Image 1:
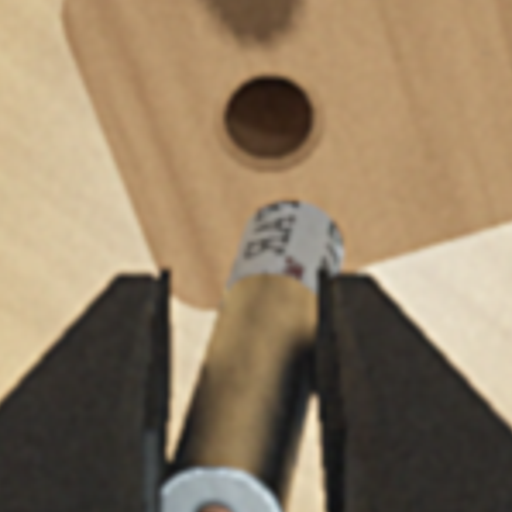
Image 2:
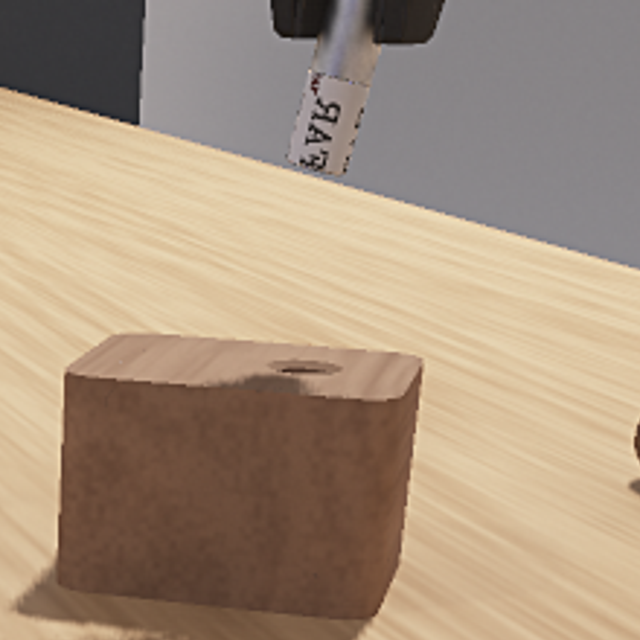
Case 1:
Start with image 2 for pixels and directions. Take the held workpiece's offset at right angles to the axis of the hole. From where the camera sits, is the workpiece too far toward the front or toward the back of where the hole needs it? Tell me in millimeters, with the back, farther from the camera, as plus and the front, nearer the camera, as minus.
+1.8 mm

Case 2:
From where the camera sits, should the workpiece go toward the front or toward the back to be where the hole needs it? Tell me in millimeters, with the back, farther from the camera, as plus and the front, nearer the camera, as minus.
-1.8 mm

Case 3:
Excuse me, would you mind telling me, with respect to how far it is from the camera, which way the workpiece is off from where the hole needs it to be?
Too far from the camera

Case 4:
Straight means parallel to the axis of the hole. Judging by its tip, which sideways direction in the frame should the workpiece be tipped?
Right

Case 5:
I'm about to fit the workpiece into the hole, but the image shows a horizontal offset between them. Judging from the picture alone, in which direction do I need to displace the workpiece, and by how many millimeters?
Right, 1.3 mm.

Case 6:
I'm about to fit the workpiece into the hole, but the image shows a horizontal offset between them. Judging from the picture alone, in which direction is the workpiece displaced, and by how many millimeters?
Left, 1.3 mm.

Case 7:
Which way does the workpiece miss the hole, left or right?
left
